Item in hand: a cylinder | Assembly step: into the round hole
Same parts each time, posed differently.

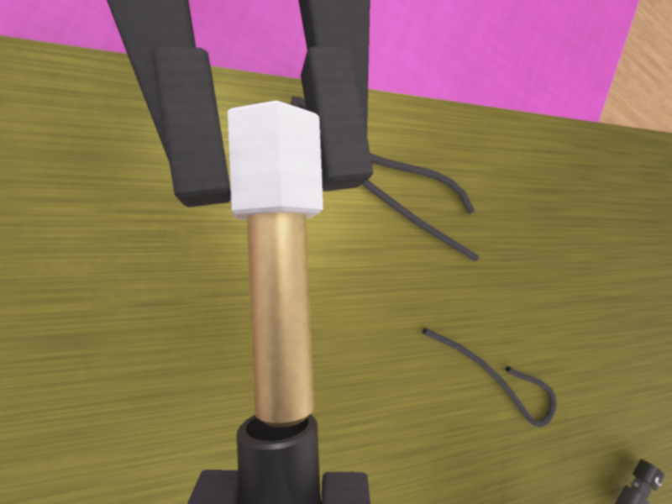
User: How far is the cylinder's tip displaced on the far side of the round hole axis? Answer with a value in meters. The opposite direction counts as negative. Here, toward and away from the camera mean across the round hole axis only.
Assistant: 0.0007
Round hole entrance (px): (277, 424)

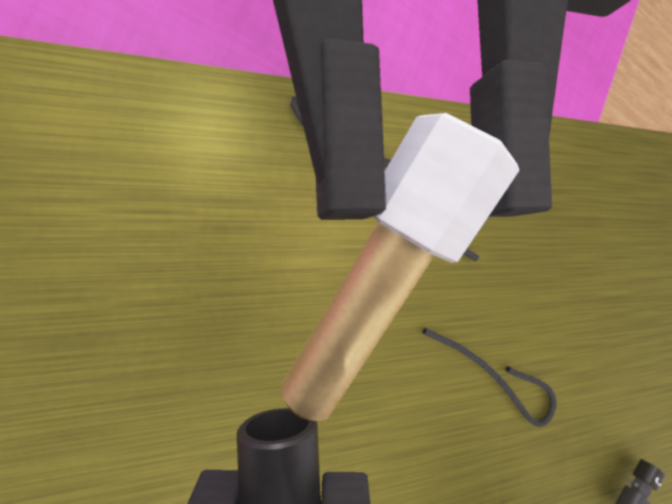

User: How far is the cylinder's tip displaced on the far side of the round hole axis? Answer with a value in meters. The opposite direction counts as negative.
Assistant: 0.0017
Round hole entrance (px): (277, 424)

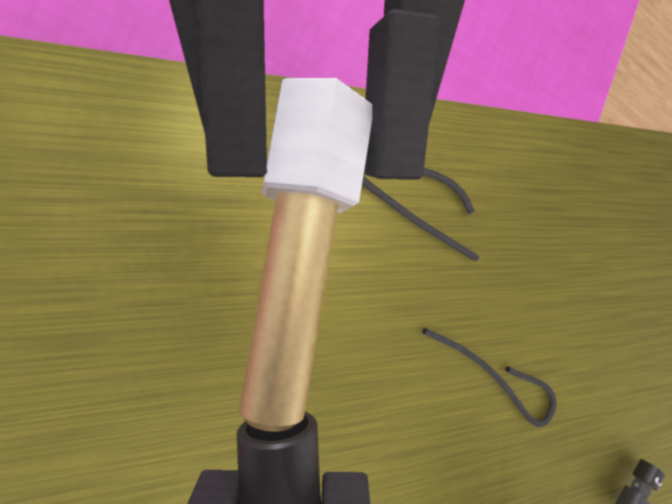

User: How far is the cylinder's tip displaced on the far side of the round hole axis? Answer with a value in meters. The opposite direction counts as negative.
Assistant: -0.0045
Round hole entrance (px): (277, 424)

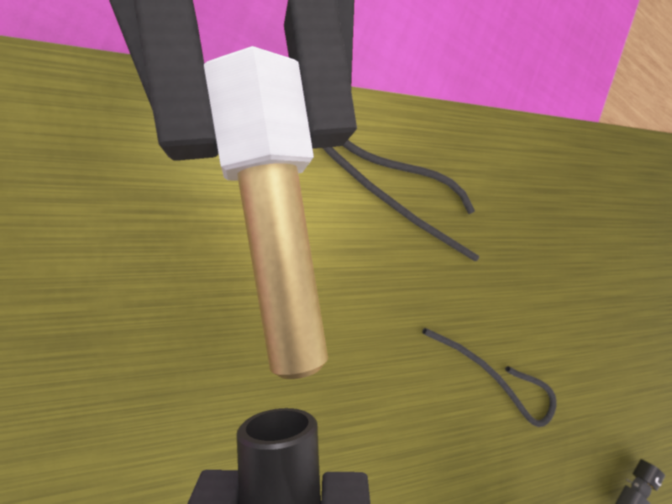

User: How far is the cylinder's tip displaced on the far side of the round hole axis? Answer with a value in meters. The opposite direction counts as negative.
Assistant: 0.0005
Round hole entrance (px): (277, 424)

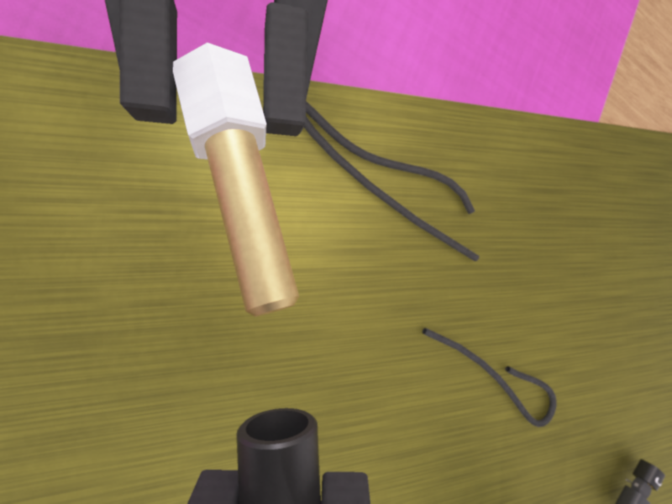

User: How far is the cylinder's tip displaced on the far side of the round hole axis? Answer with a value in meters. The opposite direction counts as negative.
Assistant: 0.0046
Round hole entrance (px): (277, 424)

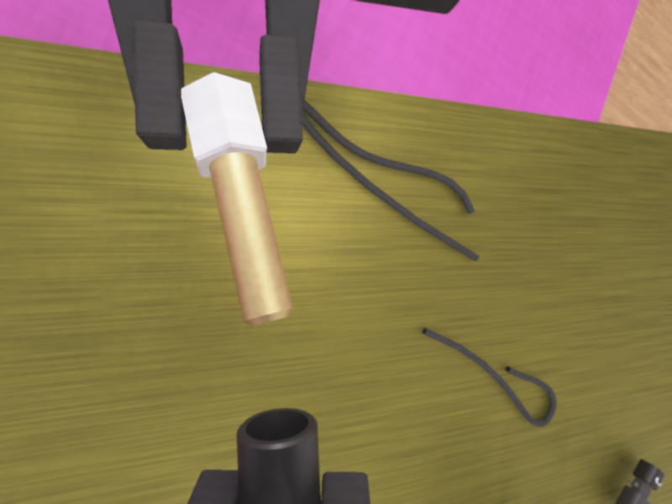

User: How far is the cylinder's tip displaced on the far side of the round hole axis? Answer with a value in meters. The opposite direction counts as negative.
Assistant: 0.0093
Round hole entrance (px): (277, 424)

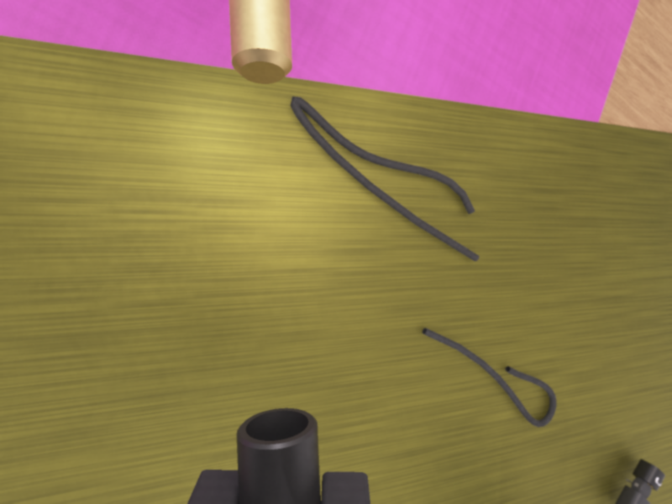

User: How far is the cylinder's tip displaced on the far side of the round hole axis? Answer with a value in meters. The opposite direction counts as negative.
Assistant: 0.0000
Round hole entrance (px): (277, 424)

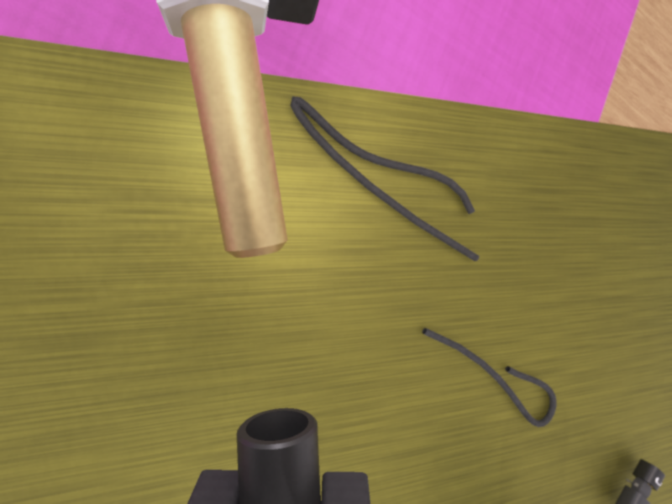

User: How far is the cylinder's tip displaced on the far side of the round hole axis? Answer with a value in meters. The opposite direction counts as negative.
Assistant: -0.0018
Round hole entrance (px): (277, 424)
